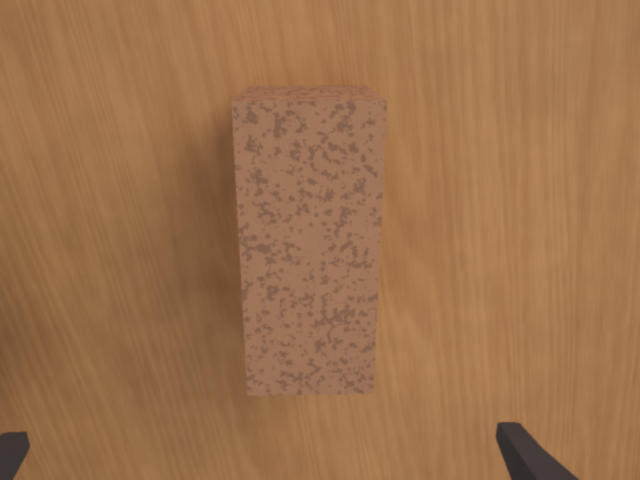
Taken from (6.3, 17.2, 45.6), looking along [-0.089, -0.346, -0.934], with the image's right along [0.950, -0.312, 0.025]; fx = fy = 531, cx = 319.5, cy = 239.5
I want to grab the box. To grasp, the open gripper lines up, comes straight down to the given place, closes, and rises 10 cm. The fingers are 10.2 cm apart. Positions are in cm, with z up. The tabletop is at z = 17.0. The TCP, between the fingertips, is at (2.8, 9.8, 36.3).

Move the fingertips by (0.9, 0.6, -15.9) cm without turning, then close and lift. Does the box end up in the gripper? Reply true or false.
true
